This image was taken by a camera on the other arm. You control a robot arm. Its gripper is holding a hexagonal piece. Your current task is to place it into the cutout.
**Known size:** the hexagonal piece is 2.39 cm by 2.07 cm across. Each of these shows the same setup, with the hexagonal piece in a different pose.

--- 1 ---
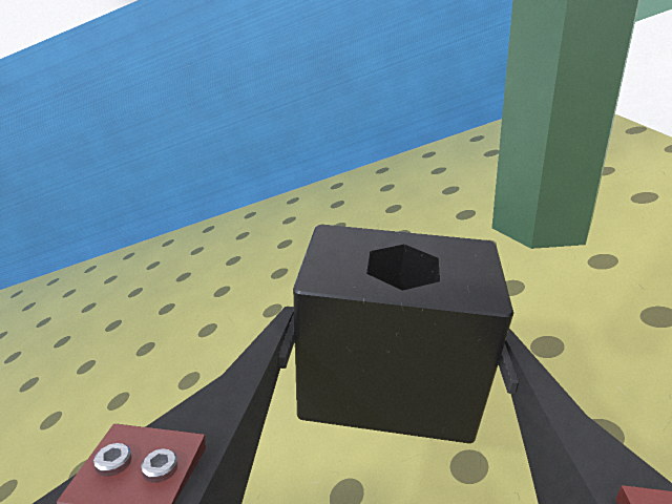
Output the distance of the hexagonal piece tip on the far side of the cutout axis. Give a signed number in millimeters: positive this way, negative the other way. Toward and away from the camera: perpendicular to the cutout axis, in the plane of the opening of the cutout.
-5.4

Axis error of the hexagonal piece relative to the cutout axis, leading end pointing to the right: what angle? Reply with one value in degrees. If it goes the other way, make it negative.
7

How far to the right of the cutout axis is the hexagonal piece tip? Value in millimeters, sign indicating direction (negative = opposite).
32.7
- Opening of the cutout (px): (403, 265)
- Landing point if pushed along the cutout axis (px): (518, 301)

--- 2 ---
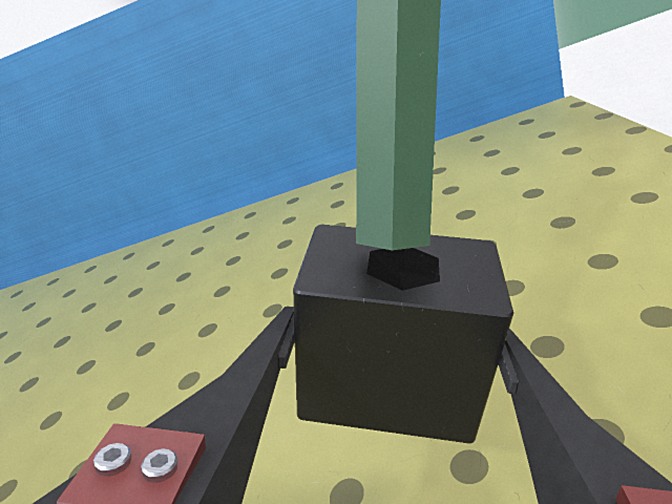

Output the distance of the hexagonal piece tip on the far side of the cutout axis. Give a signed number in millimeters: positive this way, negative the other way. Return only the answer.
2.6

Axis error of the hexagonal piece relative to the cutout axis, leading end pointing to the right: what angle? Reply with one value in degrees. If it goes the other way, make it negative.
5

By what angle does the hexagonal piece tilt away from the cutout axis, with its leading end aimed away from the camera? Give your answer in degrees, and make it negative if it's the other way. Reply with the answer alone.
-17

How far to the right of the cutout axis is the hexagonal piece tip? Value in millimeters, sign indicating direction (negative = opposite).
-3.9
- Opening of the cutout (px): (403, 265)
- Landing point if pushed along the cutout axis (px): (390, 259)

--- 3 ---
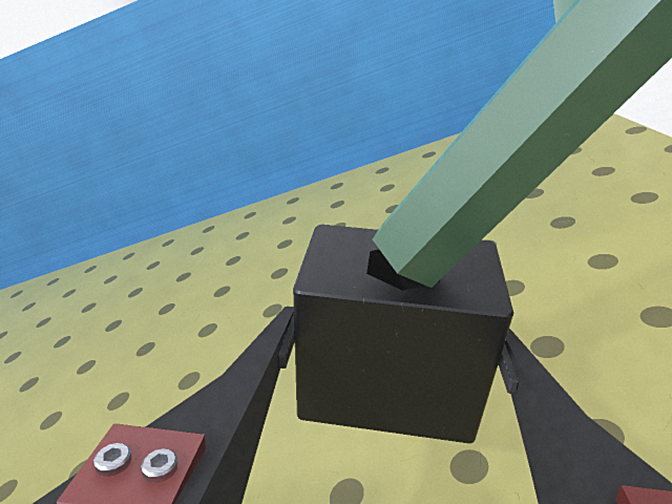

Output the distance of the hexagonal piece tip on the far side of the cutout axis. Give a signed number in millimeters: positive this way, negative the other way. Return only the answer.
-4.7

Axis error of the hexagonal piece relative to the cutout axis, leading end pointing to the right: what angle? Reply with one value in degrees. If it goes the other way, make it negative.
-32
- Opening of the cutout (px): (403, 265)
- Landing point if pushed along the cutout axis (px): (403, 274)

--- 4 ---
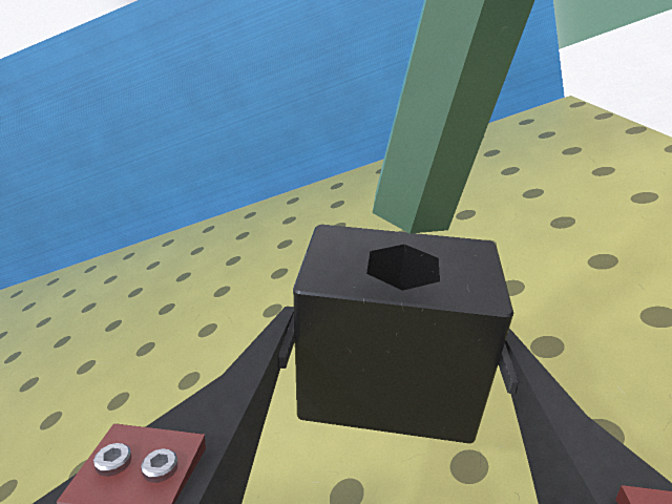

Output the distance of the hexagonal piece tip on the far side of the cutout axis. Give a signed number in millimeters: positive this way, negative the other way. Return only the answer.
-0.1

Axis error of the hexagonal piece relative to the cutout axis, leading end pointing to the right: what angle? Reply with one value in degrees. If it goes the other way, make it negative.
-9

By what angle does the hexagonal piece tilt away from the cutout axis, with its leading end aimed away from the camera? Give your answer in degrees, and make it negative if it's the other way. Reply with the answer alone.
1

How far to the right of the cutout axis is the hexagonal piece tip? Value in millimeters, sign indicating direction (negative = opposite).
0.0
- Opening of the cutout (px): (403, 265)
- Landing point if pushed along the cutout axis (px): (403, 265)

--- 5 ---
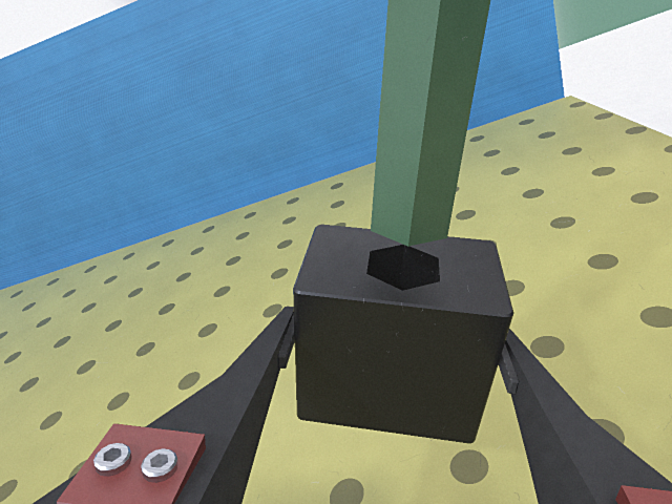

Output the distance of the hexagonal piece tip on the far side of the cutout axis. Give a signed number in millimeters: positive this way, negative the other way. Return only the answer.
0.0

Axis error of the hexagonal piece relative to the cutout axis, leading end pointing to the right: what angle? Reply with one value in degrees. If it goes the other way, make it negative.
0

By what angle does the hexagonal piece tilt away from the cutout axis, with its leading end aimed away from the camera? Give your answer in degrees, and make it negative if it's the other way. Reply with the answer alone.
0

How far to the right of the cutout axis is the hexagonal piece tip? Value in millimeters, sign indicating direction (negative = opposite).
0.0
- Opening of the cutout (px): (403, 265)
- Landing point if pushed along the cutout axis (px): (403, 265)

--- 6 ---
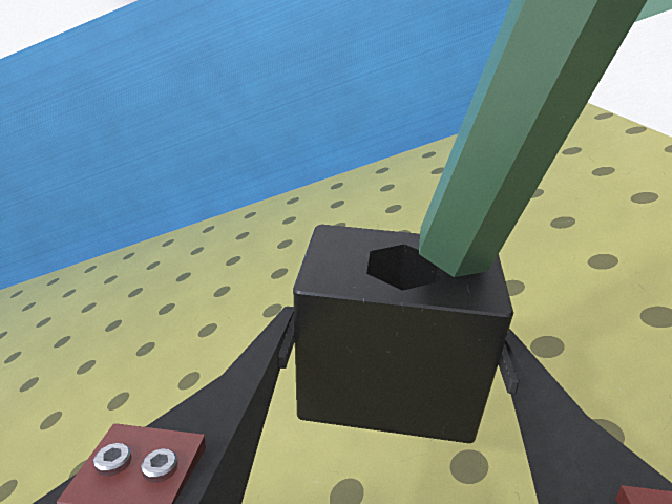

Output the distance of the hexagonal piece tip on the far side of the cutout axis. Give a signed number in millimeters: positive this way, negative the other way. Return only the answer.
6.4

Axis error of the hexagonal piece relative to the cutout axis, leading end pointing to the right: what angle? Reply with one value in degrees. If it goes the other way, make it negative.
-11

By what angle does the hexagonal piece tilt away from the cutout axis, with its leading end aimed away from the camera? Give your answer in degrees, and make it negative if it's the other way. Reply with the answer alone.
9

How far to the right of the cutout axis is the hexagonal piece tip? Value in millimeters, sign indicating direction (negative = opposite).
13.6
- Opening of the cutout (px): (403, 265)
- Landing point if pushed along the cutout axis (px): (450, 261)

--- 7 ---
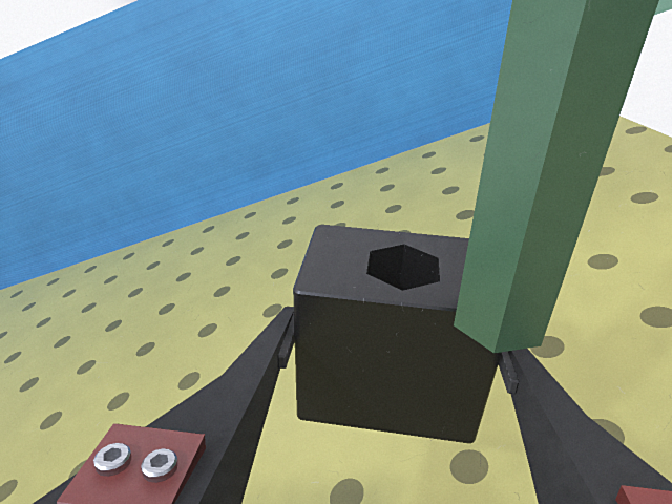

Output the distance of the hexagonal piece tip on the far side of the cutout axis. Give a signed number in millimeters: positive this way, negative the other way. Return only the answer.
-16.4

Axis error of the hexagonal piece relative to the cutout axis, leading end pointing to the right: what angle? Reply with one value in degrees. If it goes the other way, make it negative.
2

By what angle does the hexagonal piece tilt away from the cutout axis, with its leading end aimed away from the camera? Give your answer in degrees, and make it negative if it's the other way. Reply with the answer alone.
3

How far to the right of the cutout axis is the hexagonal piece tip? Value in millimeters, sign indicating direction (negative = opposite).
27.5
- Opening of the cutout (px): (403, 265)
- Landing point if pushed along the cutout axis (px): (497, 321)

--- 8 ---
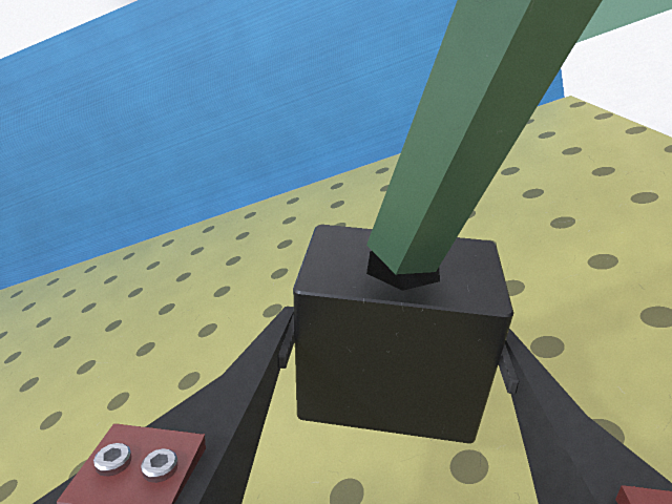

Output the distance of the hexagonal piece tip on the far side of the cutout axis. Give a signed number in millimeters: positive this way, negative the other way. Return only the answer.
-0.1

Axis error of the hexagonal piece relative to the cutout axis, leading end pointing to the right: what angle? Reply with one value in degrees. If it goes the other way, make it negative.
-12

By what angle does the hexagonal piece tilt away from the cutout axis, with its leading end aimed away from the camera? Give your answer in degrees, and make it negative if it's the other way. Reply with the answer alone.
18

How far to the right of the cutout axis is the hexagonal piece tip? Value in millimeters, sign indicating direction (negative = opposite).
-0.1
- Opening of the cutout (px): (403, 265)
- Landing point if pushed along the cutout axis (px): (403, 265)
